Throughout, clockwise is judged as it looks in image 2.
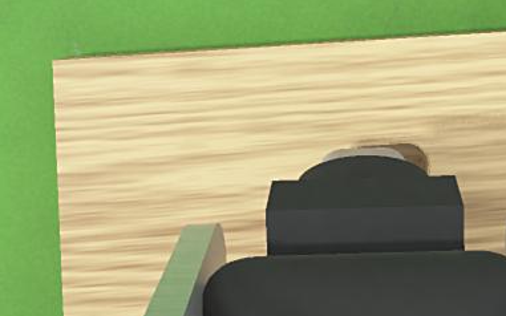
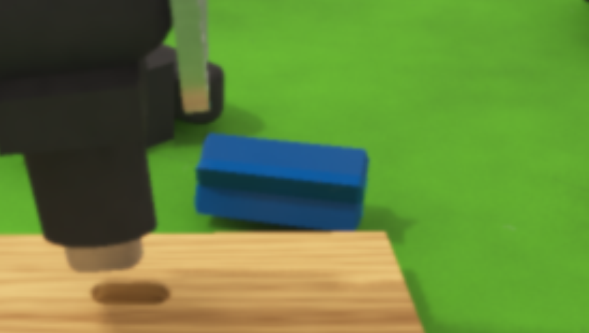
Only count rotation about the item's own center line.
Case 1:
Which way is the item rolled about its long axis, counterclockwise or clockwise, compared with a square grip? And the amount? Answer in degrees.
0 deg
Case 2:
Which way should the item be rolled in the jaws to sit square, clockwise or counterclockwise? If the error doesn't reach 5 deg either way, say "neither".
neither
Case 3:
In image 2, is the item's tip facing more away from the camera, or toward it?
Away
